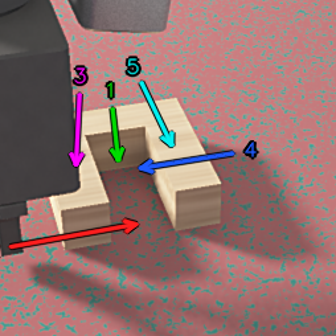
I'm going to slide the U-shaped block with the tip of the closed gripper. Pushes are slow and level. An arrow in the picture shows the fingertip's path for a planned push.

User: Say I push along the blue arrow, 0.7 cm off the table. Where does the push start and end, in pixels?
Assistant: From (232, 153) to (141, 168)

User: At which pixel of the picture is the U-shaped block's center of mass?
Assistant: (121, 164)

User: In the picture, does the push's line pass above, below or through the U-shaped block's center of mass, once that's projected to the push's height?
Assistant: Through it

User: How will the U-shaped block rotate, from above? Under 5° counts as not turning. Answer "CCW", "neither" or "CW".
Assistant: neither
